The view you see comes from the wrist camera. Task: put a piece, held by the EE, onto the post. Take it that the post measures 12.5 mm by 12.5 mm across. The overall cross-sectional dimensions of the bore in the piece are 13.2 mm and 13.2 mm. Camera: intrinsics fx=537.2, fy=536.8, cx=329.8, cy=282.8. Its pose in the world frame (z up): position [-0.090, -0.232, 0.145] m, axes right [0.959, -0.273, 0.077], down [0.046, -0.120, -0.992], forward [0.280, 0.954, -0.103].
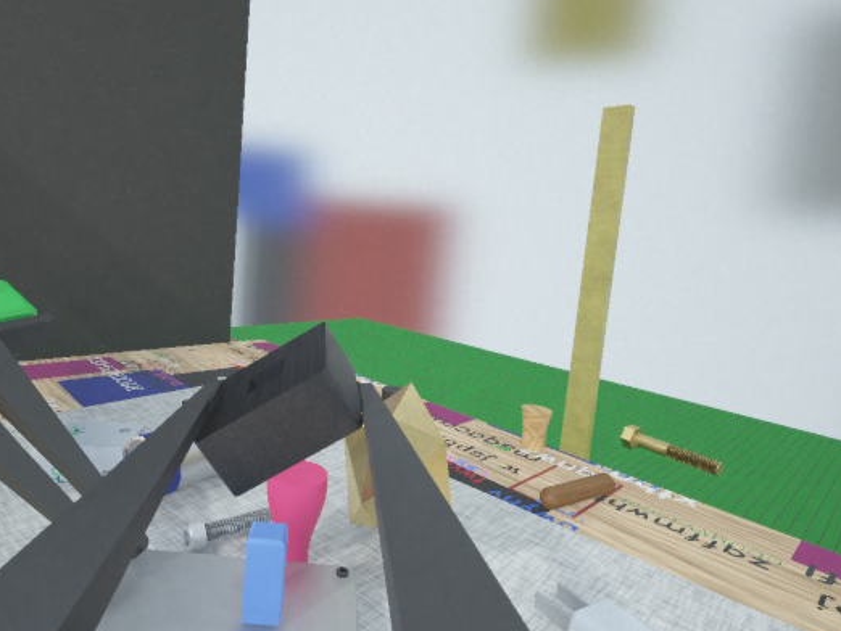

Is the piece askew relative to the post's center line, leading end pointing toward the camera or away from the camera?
away

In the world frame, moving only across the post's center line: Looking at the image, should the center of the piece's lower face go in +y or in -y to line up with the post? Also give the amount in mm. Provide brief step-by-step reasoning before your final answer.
Move right ≈ -8.1 mm, along [0.97, -0.22, 0.00]
Move away from the camera ≈ 2.2 mm, along [0.22, 0.97, 0.00]
y: -8.1 × -0.22 + 2.2 × 0.97 = 3.9 mm
Answer: +y, 3.9 mm

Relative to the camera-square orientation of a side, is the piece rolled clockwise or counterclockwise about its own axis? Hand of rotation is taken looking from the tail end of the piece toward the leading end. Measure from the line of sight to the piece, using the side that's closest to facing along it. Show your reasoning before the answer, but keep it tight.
Across its leading end, its midline runs from x=243, y=458 to x=359, y=393
Square to the camera, that would run from x=243, y=468 to x=355, y=386
So it's rolled about 17° clockwise
Answer: clockwise

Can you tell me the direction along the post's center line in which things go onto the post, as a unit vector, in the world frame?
[0.00, 0.00, -1.00]

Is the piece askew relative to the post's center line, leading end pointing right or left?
right

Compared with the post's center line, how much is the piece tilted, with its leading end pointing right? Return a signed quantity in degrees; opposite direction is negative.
+36

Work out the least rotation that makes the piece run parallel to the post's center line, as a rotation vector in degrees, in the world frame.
[3, 36, 0]

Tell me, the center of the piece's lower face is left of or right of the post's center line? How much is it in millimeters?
right, 8.1 mm

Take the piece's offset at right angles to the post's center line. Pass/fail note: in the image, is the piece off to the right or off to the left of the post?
Off to the right
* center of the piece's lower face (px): x=300, y=426
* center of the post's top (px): x=268, y=530
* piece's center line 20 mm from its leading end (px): x=267, y=377
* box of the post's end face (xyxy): [250, 521, 285, 540]
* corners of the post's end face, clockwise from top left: x=255, y=521, x=285, y=523, x=281, y=540, x=250, y=537
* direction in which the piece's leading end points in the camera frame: [0.52, 0.83, 0.21]
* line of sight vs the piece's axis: 67 deg
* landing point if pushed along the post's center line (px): x=292, y=535
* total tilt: 36 deg
